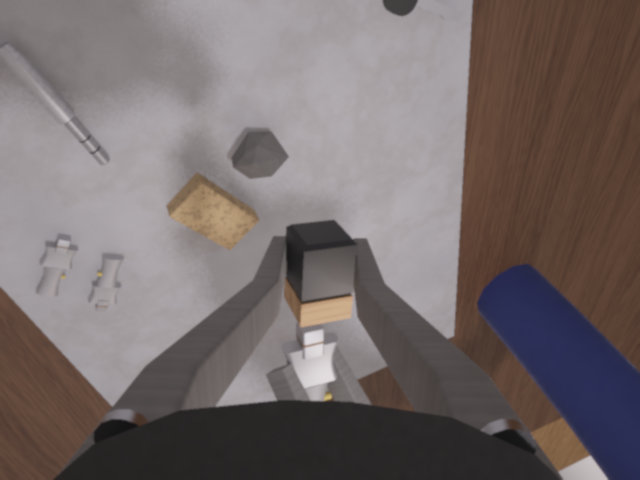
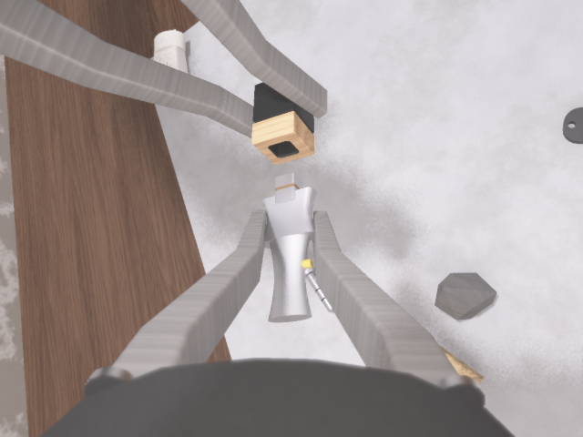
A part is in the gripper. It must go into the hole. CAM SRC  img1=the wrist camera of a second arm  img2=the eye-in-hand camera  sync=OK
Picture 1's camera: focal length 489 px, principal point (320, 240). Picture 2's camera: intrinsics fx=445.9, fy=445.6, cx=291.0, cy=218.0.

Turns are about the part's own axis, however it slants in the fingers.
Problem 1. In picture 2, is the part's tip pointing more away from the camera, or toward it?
Away
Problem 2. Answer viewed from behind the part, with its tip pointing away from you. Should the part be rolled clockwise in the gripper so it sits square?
Yes
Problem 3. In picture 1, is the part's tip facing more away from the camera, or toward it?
Toward
